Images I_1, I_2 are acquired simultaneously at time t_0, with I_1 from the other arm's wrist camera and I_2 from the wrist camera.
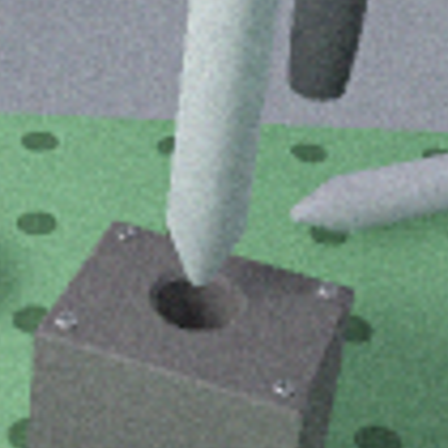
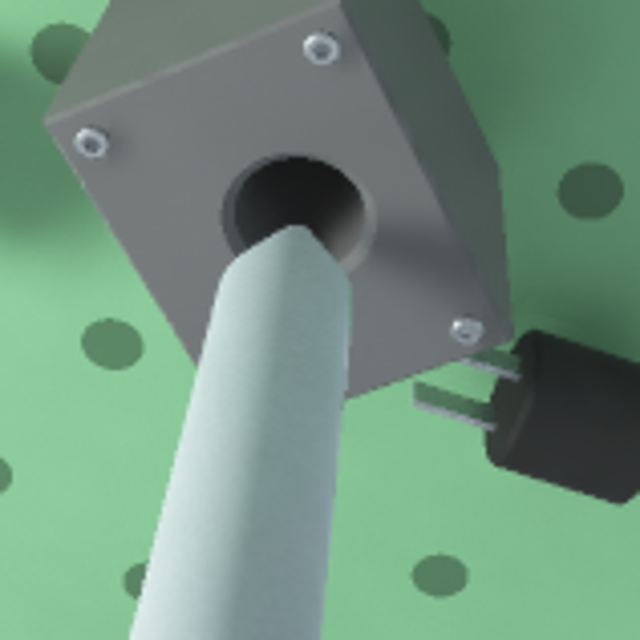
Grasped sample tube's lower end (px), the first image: [199, 279]
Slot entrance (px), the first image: [197, 299]
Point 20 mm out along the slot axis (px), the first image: [206, 228]
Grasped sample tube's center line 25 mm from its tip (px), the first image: [210, 190]
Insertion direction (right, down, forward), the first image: [-0.09, 0.84, 0.54]
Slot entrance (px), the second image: [299, 221]
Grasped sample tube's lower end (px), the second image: [296, 238]
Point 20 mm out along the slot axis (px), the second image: [286, 295]
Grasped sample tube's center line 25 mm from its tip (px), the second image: [279, 338]
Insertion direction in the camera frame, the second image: [0.00, -0.43, 0.90]
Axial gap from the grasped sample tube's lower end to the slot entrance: 5.3 mm
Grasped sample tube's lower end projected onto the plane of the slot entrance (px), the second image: [299, 219]
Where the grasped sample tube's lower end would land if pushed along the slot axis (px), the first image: [197, 298]
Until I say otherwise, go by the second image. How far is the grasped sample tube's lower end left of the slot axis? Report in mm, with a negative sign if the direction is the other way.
-0.1
